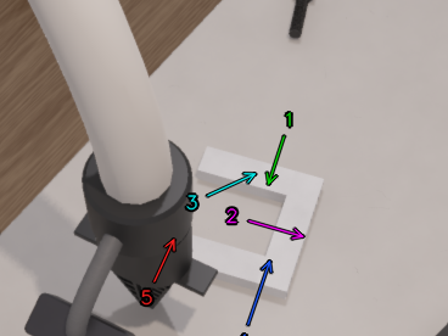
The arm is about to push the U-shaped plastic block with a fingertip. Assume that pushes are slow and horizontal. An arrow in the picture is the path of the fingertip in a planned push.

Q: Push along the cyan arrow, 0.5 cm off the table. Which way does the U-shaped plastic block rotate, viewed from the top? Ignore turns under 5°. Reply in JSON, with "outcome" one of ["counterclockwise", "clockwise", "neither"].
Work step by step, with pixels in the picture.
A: The push goes from [207, 195] to [254, 174].
In the picture, it goes mostly right.
The center of mass is at [255, 223].
The push's line passes above the center of mass.
Pushing right, above the center of mass, turns it clockwise.
Answer: {"outcome": "clockwise"}
